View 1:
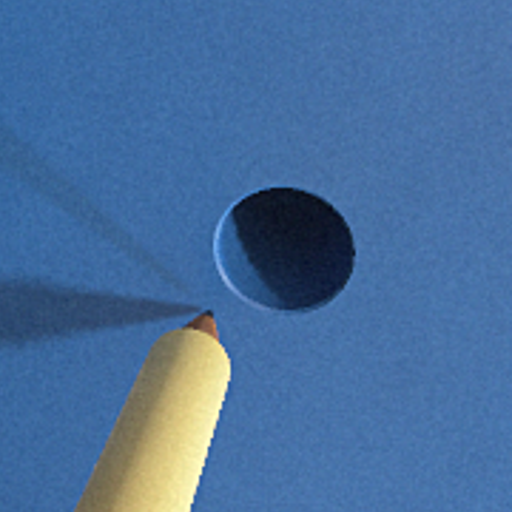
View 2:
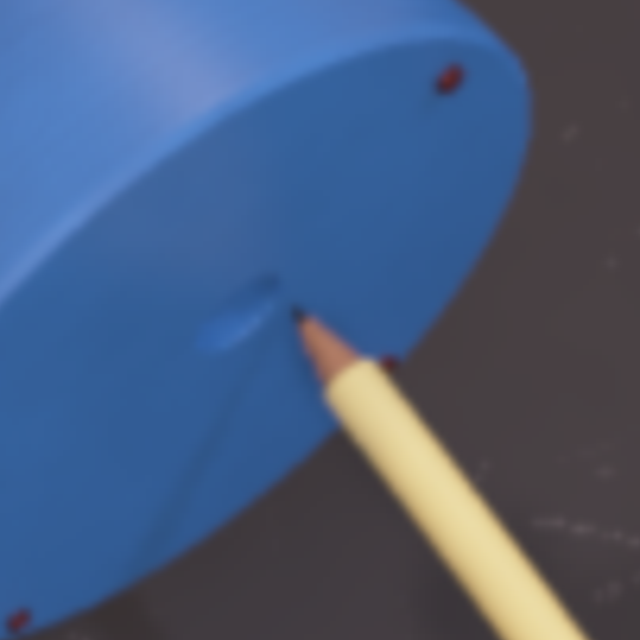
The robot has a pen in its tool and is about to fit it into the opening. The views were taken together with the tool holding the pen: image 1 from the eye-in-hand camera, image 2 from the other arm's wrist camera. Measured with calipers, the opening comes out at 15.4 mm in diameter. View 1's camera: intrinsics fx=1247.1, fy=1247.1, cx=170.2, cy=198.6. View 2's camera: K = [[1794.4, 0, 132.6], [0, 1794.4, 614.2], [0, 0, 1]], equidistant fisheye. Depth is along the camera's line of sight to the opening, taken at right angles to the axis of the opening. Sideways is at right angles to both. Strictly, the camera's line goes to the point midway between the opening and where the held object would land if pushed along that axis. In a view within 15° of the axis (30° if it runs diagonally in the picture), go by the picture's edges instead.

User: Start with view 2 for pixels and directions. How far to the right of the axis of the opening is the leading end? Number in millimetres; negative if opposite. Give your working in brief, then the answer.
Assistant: Leading end at (292, 306), opening at (239, 314)
Gap along the axis ≈ 1.2 mm
Pushed straight in, it lands at (287, 301)
Its miss has a component of 44.3 px to the right
Scale that way ≈ 6.58 px/mm
Offset = 44.3 / 6.58 = 6.7 mm
So: 6.7
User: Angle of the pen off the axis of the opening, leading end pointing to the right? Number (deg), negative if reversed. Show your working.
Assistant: Leading end at (292, 306)
50 mm back along its center line: (485, 561)
If it were straight, that would be at (507, 546)
The difference has a component of 25.9 px to the left
At about 6.85 px/mm, that's 25.9 / 6.85 = 3.8 mm
Its back end leans asin(3.8 / 50) = 4° that way, so its leading end points to the right
So: 4
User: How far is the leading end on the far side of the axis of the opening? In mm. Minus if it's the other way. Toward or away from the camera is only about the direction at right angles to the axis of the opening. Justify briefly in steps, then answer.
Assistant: View 2: leading end at (292, 306), opening at (239, 314)
View 1: leading end at (209, 313), opening at (283, 251)
Let g be the gap along the axis, d the offset away from view 2's camera, and s the offset to the right in view 2
s ≈ 6.7 mm
In view 2 it looks 4.6 mm out along the axis: 0.93 g + 0.38 d - 0.01 s = 4.6
In view 1 it looks -6.5 mm across the axis (right is positive): -0.93 d + 0.36 s = -6.5
Solving: g = 1.1 mm, d = 9.6 mm
So: 9.6
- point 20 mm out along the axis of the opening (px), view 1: (261, 332)
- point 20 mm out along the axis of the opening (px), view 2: (324, 409)
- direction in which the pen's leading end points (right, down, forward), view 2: [-0.53, -0.79, 0.31]
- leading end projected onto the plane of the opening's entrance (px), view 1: (210, 308)
